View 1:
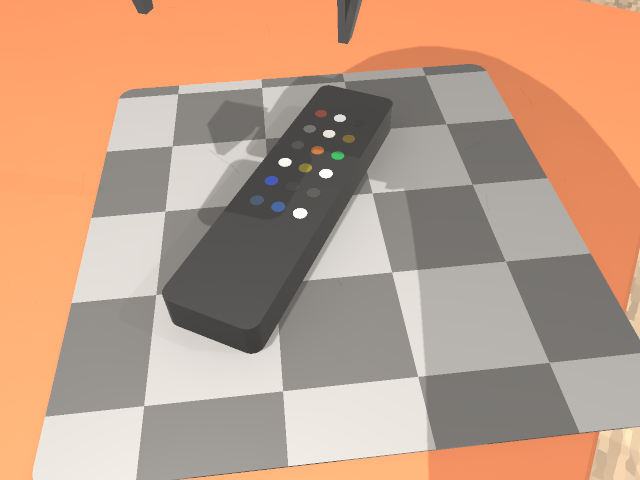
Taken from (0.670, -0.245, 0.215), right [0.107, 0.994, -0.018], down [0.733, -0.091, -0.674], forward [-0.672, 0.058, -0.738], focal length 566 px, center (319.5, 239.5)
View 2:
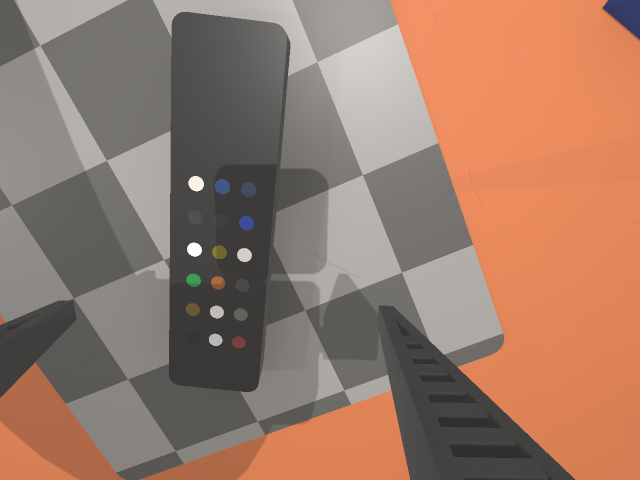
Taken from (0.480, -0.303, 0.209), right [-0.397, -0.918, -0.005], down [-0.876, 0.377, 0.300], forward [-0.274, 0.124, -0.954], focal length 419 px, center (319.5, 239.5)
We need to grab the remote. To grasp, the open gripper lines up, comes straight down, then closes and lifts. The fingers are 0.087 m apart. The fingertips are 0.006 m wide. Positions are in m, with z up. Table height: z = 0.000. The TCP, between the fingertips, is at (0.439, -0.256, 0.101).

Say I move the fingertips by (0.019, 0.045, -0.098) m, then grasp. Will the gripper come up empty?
Yes

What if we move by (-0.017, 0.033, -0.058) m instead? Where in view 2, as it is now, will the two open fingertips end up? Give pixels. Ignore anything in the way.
(108, 308) and (305, 311)

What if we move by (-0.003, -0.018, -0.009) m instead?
(148, 283) and (434, 288)

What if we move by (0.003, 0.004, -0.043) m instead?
(124, 255) and (351, 259)

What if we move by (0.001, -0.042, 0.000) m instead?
(204, 251) and (521, 256)

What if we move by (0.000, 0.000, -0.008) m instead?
(90, 297) and (374, 302)

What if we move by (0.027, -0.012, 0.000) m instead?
(56, 208) and (383, 214)
